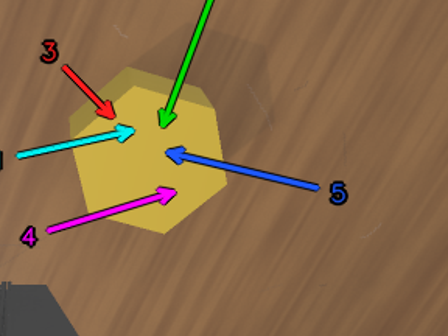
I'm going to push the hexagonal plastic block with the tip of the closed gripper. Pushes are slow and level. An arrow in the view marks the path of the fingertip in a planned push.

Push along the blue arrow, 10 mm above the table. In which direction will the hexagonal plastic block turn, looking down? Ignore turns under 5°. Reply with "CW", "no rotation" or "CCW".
no rotation
